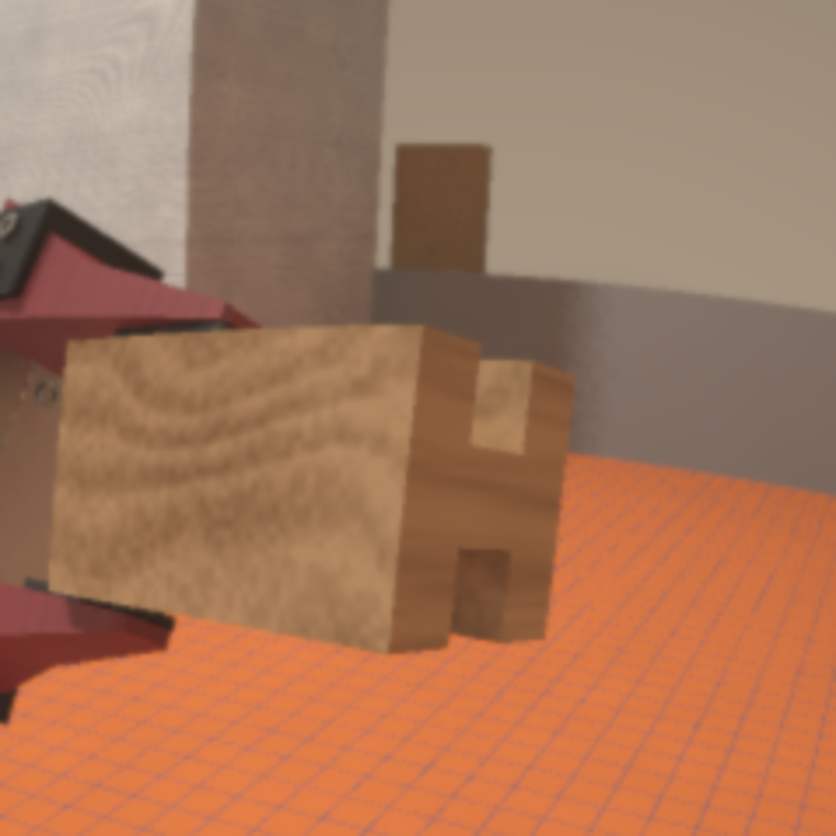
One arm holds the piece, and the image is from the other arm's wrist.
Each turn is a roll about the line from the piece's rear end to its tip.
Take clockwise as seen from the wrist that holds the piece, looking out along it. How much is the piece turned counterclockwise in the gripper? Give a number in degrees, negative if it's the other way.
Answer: -18

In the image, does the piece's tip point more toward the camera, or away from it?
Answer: toward

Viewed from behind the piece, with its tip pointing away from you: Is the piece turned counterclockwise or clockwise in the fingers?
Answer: clockwise
